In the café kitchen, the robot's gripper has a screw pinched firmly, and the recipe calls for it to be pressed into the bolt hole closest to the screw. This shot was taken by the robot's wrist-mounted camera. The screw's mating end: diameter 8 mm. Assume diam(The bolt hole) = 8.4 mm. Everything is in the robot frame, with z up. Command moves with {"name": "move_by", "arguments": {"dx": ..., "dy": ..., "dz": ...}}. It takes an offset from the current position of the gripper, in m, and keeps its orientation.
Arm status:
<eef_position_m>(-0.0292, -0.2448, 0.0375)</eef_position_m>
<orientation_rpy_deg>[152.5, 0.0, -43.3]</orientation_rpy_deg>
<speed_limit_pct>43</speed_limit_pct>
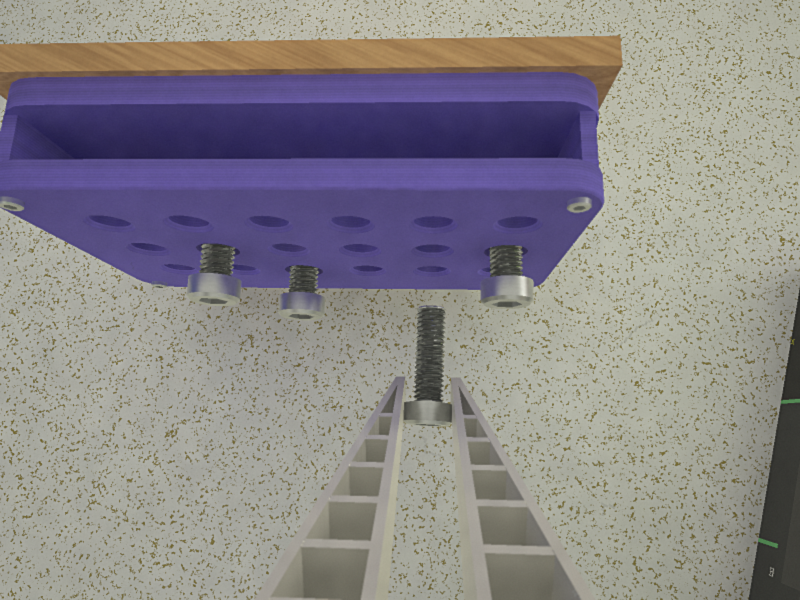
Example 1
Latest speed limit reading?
43%
